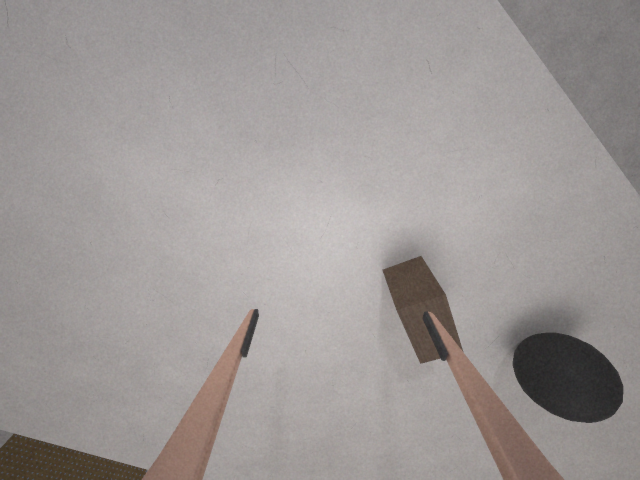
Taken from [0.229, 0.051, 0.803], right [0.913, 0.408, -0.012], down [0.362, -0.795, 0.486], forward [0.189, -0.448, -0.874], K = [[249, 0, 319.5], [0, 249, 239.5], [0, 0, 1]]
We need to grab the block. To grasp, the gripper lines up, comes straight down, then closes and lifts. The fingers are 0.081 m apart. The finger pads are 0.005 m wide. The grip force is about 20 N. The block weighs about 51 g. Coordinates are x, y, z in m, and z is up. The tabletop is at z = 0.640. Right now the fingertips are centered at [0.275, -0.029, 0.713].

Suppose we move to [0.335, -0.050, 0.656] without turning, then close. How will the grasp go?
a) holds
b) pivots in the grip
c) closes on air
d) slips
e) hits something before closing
a

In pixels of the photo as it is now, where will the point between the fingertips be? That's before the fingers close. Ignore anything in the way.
[393, 300]

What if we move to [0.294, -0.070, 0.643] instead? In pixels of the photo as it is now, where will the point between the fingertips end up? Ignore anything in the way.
[334, 291]

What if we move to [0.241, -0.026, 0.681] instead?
[287, 250]

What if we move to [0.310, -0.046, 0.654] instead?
[367, 284]

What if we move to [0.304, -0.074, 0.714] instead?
[351, 379]
